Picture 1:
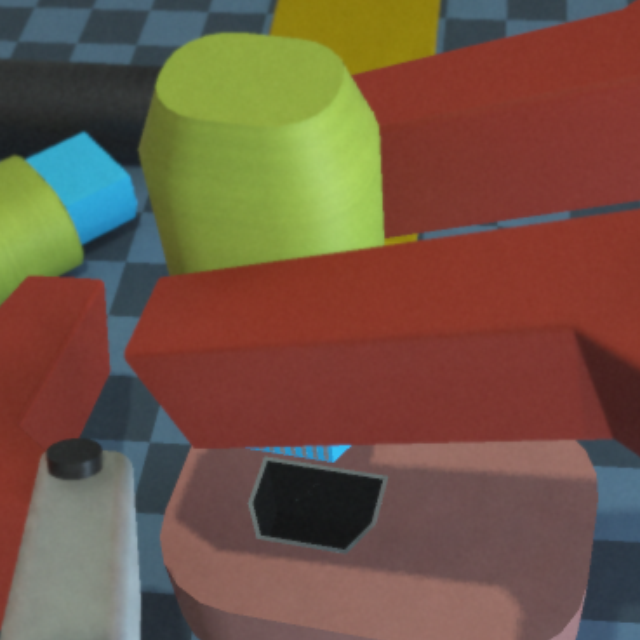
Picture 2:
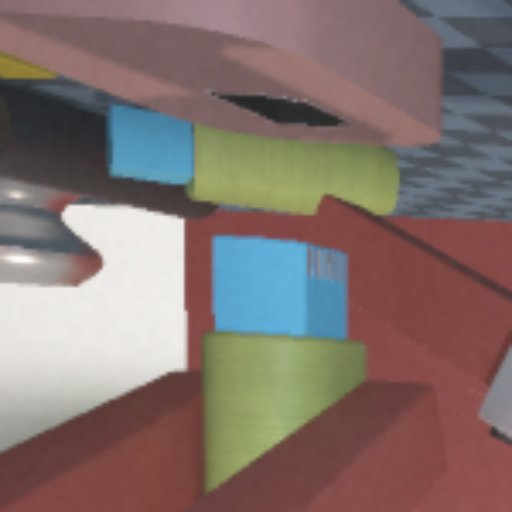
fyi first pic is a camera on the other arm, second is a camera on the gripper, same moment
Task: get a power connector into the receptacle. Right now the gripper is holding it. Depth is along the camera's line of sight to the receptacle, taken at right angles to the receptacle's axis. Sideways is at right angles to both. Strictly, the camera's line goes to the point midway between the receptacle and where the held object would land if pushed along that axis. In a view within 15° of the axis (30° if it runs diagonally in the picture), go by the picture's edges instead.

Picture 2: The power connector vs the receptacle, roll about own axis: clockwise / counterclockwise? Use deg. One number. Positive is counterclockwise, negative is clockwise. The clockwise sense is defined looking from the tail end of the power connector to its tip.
0
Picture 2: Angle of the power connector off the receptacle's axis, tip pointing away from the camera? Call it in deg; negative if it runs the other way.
0
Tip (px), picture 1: (301, 420)
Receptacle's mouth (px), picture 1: (314, 505)
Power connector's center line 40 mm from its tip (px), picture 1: (257, 124)
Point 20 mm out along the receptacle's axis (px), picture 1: (298, 402)
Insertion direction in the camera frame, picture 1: [0.02, 0.62, 0.78]
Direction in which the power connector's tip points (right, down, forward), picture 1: [0.02, 0.62, 0.78]
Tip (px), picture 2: (287, 245)
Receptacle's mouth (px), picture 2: (287, 111)
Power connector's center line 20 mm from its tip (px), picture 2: (288, 402)
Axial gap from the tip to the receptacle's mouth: 16.6 mm
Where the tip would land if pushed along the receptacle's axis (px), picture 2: (286, 111)
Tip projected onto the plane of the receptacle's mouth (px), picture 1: (313, 504)
